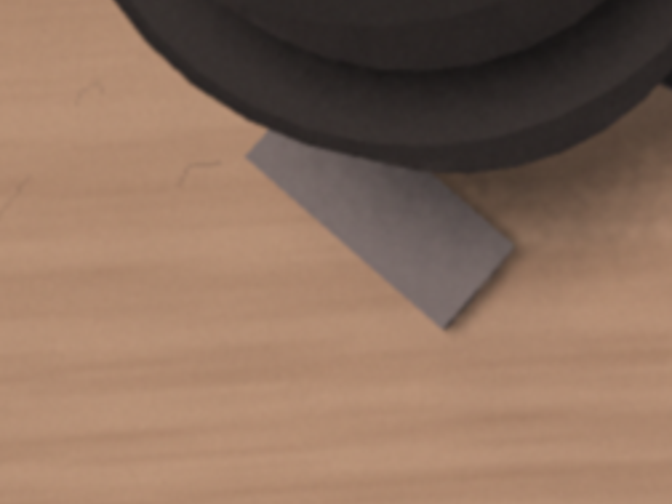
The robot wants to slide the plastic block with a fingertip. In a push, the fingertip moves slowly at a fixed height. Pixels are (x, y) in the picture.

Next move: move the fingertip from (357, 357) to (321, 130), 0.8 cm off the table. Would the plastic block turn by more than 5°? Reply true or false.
true

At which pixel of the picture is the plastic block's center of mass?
(384, 208)

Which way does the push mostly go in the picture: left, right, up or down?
up
